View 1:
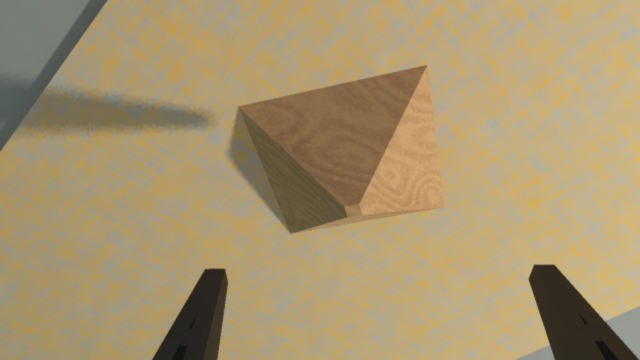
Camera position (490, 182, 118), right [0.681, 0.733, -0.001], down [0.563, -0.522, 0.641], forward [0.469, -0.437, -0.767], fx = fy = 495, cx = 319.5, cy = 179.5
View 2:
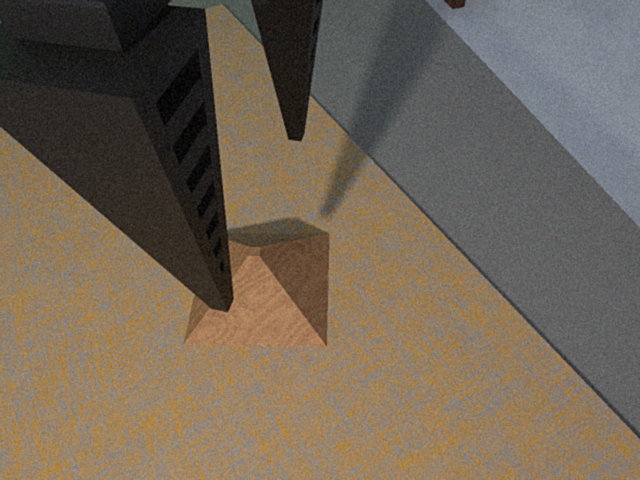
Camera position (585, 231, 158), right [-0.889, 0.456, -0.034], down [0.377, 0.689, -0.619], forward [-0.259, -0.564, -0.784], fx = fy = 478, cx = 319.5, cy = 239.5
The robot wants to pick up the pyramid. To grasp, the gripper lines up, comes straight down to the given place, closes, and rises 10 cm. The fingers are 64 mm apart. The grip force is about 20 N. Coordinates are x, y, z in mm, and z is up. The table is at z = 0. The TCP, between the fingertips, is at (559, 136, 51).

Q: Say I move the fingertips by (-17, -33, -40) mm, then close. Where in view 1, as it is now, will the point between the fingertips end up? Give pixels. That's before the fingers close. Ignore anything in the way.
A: (237, 186)

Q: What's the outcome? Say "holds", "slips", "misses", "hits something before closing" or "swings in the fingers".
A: hits something before closing
